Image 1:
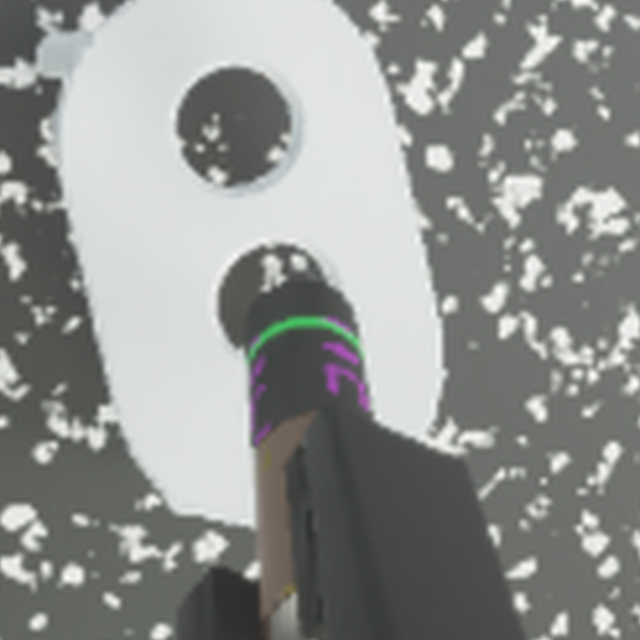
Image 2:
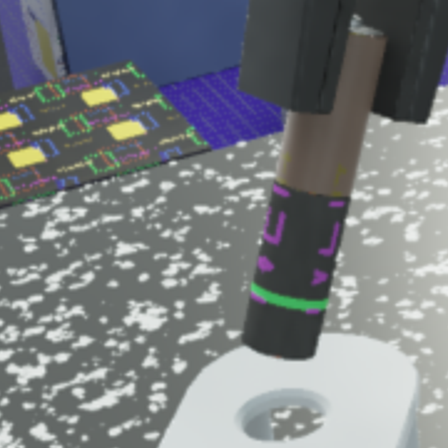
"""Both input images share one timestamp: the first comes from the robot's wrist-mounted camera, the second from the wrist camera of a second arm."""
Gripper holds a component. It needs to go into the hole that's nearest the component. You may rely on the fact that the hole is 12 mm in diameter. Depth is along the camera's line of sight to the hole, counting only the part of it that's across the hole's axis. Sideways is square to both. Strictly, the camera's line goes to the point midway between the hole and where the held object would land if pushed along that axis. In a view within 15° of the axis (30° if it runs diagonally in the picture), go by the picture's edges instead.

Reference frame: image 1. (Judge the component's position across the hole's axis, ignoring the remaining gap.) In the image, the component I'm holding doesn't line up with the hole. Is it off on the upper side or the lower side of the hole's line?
lower

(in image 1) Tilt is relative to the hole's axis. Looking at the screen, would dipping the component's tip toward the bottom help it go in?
Yes

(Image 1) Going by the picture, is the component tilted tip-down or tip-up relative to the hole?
tip-up

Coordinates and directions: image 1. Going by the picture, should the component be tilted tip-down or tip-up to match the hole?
tip-down
